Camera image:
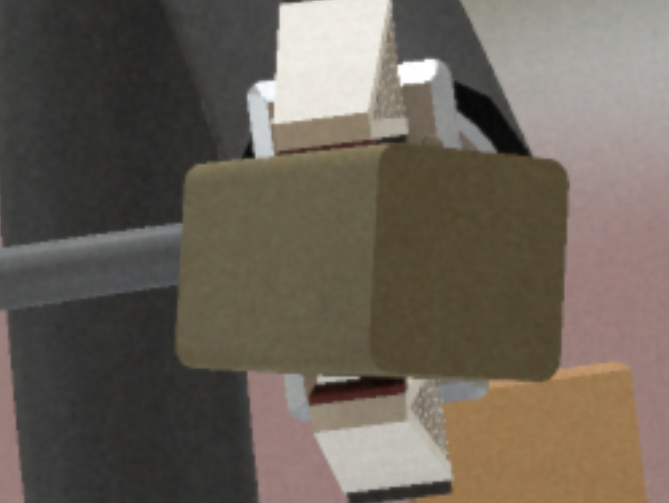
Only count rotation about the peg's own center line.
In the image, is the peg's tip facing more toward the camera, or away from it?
toward
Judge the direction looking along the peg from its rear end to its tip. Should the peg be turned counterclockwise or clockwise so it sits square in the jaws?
clockwise
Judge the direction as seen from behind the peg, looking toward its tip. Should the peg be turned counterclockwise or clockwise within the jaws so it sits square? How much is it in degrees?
clockwise, 12°
